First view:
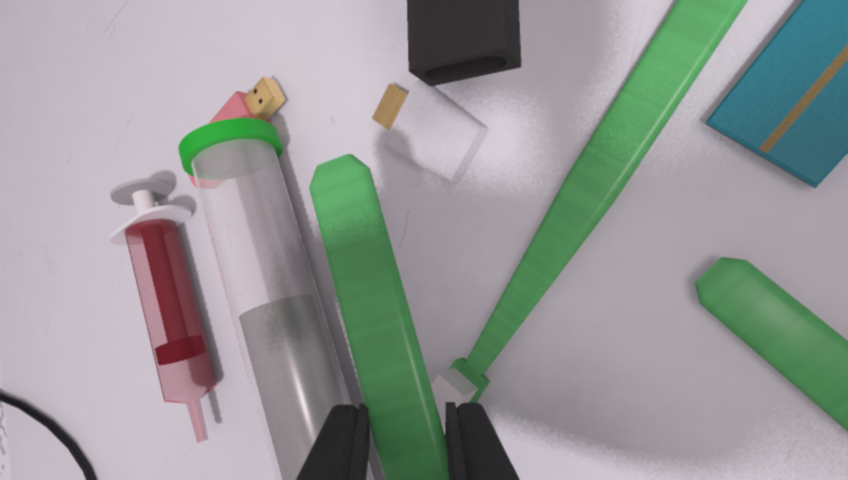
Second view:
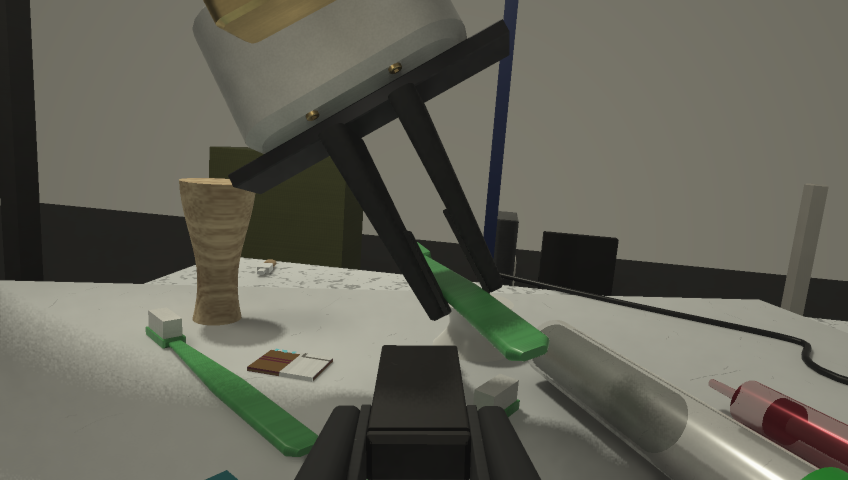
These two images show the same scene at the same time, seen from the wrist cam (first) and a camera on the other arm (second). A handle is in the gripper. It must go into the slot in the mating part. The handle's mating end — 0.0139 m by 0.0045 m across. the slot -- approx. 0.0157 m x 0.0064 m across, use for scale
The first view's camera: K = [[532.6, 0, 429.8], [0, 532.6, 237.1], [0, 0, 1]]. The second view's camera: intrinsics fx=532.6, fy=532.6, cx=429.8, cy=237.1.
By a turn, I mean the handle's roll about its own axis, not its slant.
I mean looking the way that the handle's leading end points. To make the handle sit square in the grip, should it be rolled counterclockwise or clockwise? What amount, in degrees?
17° clockwise
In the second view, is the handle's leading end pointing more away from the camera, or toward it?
toward
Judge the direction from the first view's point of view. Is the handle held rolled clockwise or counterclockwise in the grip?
counterclockwise
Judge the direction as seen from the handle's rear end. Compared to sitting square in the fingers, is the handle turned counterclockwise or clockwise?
counterclockwise
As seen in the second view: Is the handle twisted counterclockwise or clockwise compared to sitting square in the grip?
clockwise
